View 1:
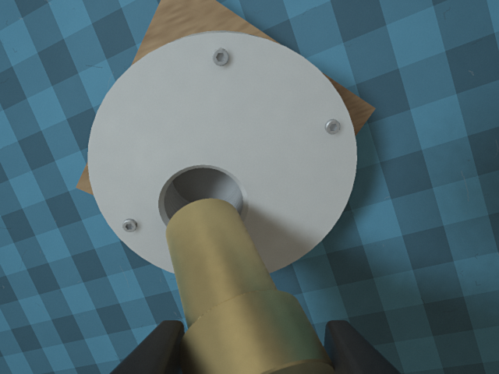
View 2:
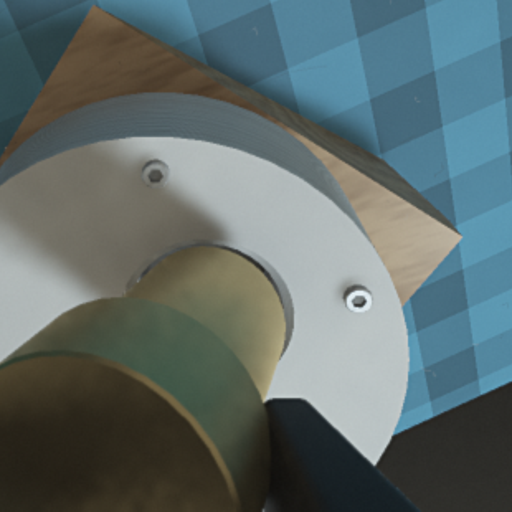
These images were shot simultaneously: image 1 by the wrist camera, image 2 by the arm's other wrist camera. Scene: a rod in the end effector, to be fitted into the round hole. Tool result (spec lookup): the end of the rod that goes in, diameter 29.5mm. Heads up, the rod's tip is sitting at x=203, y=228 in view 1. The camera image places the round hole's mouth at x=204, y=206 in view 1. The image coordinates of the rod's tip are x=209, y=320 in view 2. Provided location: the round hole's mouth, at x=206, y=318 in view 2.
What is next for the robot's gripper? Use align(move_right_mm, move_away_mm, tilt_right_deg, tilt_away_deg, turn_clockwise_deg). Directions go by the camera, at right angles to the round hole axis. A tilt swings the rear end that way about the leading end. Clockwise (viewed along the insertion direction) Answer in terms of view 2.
align(-0.6, 5.0, 14, 13, 0)
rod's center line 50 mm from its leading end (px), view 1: x=247, y=345
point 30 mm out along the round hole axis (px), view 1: x=201, y=249
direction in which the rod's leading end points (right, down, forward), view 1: [-0.35, -0.57, 0.75]
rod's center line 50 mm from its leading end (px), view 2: x=126, y=445
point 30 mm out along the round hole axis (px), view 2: x=211, y=413
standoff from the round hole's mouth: 9 mm
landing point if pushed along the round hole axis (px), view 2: x=207, y=296
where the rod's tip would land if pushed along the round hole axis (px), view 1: x=204, y=216

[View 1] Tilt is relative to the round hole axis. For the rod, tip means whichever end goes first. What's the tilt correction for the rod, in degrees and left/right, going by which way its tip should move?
16° right
